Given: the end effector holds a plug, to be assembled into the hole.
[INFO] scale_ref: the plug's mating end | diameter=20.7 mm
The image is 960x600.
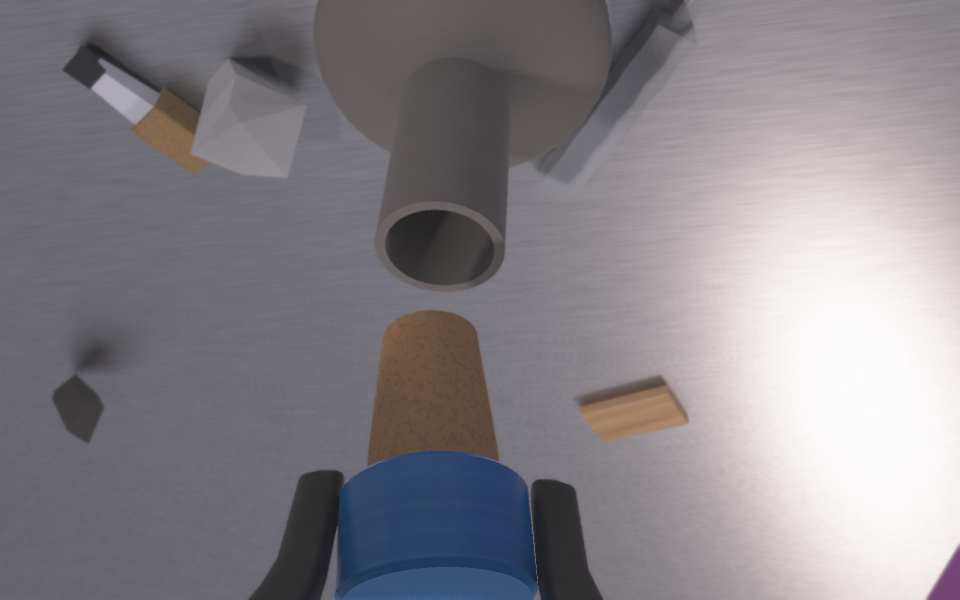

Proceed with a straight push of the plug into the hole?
Not yet. Tilt the plug's tail end 6° left, pivoting on its tip. Move the plug 2.5 mm to the far side. Then slide it straight in.
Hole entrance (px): (439, 249)
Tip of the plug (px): (430, 339)
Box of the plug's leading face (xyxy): [382, 310, 477, 366]
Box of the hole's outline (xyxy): [385, 209, 494, 285]
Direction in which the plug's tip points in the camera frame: [-0.06, -0.78, 0.63]

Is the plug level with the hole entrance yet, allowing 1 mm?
No
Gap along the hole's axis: 24.2 mm
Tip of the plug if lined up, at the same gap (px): (428, 347)
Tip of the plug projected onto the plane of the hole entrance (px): (441, 241)
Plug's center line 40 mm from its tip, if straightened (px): (405, 557)
